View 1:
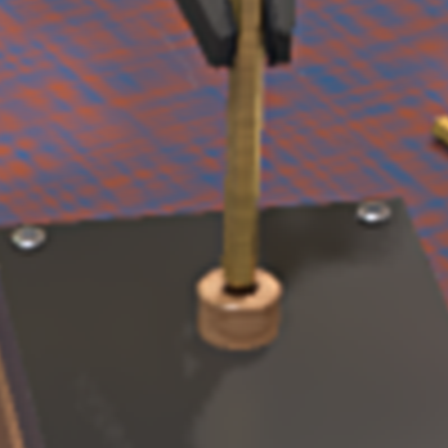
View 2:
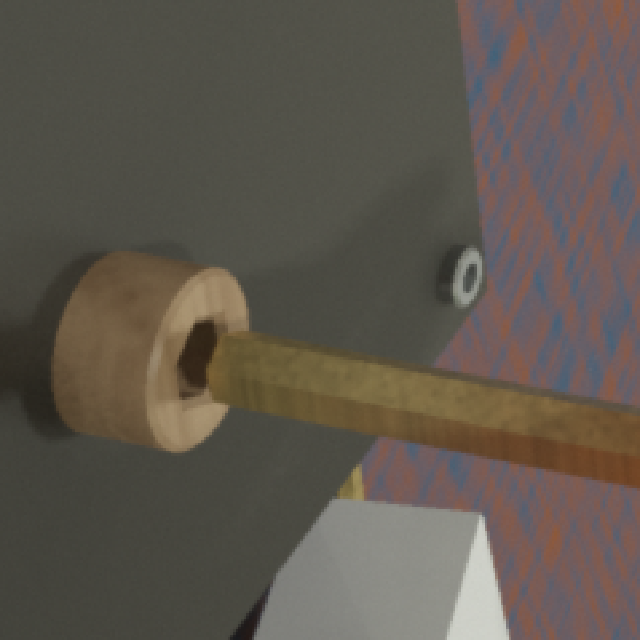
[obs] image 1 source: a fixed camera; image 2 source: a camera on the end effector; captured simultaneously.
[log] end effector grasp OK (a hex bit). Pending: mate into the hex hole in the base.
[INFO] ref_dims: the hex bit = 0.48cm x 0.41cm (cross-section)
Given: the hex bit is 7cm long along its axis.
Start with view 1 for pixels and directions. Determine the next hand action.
It's lined up and straight, so push it straight in.
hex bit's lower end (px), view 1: [239, 279]
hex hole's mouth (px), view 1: [239, 286]
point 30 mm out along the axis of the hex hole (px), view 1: [245, 97]
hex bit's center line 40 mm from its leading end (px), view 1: [246, 24]
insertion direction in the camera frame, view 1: [-0.05, 0.89, 0.45]
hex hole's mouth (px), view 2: [203, 360]
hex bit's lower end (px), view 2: [223, 364]
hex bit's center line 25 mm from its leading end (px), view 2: [604, 440]
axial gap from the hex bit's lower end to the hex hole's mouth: 1 mm
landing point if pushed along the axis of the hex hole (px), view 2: [204, 361]
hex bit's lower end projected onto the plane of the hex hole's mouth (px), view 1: [238, 286]
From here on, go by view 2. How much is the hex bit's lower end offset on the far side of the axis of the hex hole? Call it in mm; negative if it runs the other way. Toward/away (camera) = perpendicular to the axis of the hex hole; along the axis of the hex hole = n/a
0
